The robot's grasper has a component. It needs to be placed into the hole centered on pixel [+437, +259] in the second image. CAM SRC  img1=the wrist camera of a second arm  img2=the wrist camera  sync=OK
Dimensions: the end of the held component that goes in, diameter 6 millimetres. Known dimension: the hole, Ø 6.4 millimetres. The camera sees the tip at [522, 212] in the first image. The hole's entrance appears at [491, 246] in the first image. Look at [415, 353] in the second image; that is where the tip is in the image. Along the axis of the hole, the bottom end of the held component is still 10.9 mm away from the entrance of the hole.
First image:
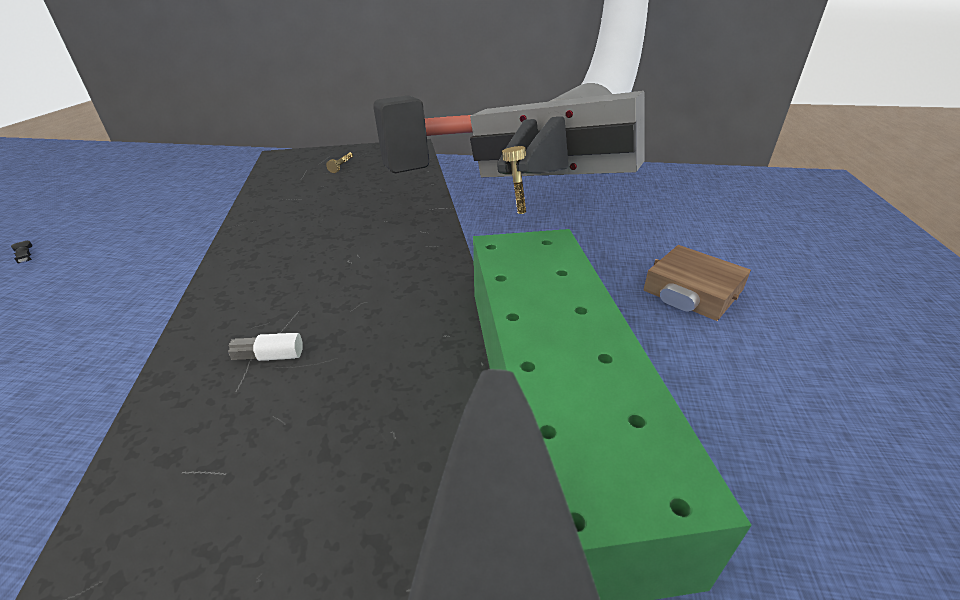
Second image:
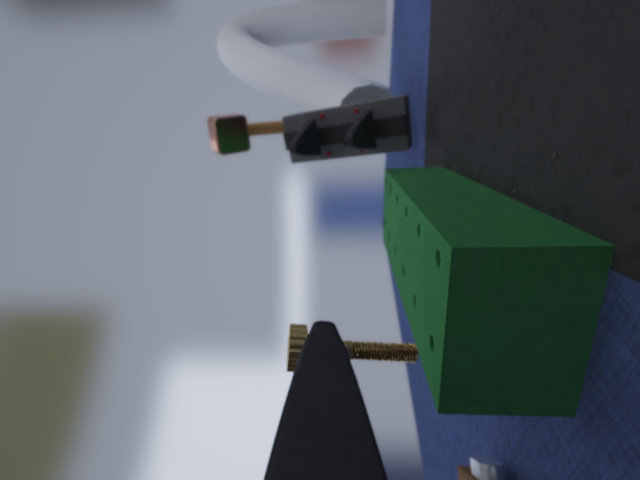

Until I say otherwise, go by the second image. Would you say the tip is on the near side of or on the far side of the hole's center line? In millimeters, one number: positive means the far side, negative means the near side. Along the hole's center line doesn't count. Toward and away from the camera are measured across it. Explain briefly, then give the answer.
The second image: tip at [415, 353], hole at [437, 259]
The first image: tip at [522, 212], hole at [491, 246]
Let g be the gap along the axis, d the offset away from the second image's camera, and s the offset downward in the second image
s ≈ 31.4 mm
In the second image it looks 7.6 mm out along the axis: 0.97 g + 0.24 d - 0.03 s = 7.6
In the first image it looks 22.2 mm out along the axis: 0.87 g - 0.4 d + 0.3 s = 22.2
Solving: g = 10.9 mm, d = -8.3 mm
Final answer: -8.3
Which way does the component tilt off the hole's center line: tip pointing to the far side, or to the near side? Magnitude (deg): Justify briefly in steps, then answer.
If it were straight, the component would be seen about 80° from end-on
It's seen about 69° from end-on
Its back end leans 80 - 69 = 11° to the near side, so its tip points to the far side
Final answer: Far side, 11°
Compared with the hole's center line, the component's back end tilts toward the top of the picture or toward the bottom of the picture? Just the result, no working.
Up
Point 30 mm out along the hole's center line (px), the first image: [491, 201]
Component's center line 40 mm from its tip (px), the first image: [513, 150]
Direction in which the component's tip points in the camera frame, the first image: [0.17, 0.86, 0.48]
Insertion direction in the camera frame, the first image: [0.01, 0.81, 0.59]
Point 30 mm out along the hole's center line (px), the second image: [353, 259]
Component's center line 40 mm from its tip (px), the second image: [290, 347]
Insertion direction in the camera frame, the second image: [1.00, -0.01, -0.08]
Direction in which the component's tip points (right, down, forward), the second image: [0.99, 0.08, 0.11]
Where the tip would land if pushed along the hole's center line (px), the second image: [449, 353]
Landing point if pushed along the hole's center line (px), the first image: [521, 227]
